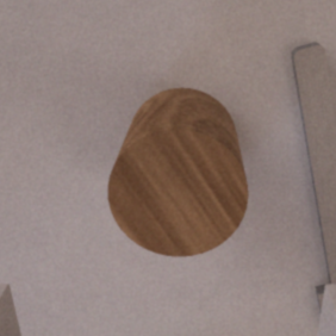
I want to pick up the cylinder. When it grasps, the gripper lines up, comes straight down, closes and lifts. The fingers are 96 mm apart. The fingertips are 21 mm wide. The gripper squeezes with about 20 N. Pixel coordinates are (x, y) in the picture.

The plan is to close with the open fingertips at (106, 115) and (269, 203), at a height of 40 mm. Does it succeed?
Yes.
